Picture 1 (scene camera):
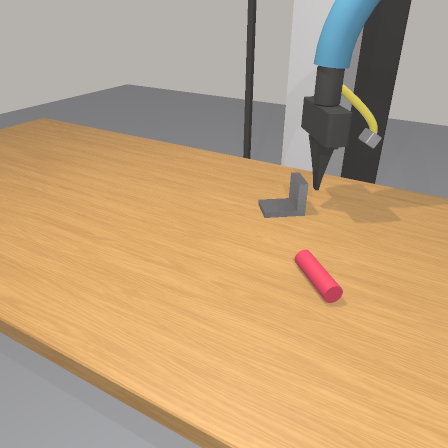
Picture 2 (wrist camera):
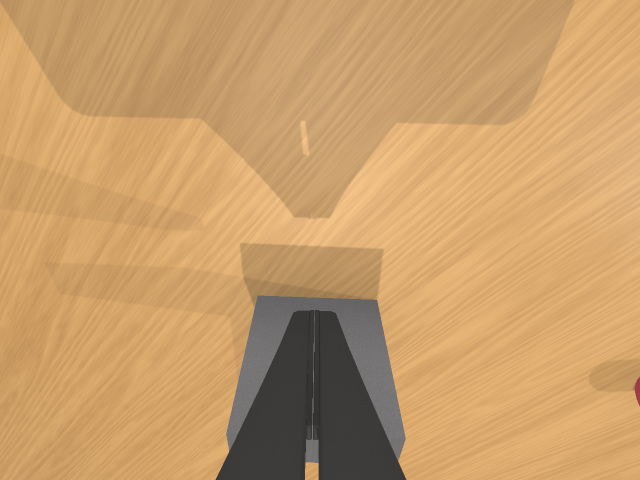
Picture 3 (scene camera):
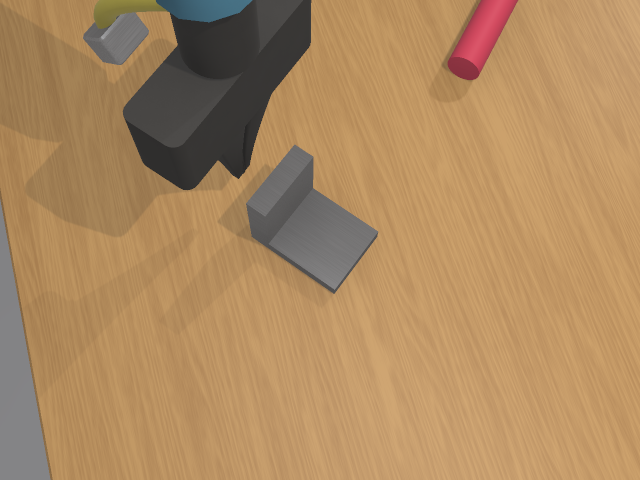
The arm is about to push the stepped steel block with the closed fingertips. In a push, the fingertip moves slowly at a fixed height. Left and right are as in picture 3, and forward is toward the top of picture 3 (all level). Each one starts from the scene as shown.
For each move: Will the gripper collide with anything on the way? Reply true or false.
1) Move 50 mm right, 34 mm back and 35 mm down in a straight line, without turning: true
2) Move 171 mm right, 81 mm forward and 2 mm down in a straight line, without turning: true
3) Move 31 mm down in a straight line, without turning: false
